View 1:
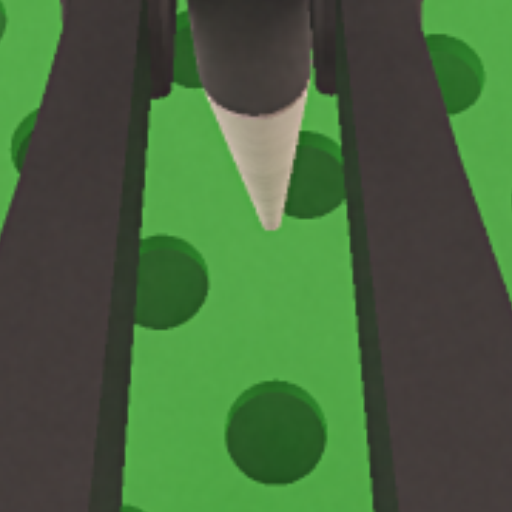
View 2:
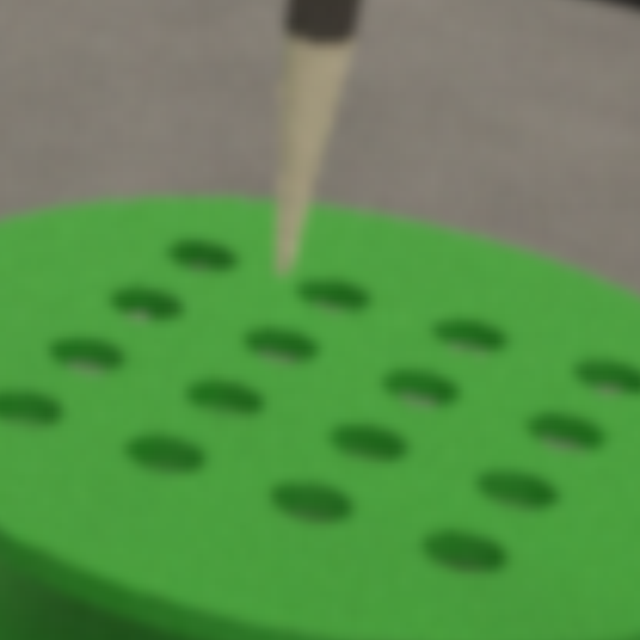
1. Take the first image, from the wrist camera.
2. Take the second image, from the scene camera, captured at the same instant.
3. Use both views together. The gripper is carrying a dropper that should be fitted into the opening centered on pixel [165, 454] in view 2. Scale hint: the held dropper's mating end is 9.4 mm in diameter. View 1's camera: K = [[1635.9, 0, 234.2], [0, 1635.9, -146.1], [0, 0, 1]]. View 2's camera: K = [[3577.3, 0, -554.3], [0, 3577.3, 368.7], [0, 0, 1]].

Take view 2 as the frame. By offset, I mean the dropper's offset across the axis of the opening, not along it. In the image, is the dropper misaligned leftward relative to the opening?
No
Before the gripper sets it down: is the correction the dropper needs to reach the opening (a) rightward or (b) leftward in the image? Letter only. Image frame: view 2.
b
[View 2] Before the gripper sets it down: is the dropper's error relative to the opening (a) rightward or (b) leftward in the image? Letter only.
a
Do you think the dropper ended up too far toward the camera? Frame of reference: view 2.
No
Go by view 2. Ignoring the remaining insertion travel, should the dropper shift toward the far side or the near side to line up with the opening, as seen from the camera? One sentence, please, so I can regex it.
It should shift toward the near side.
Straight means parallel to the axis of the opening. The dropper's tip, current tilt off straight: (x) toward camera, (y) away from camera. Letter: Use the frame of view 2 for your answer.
x
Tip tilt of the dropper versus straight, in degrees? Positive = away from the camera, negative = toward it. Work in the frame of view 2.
-2°
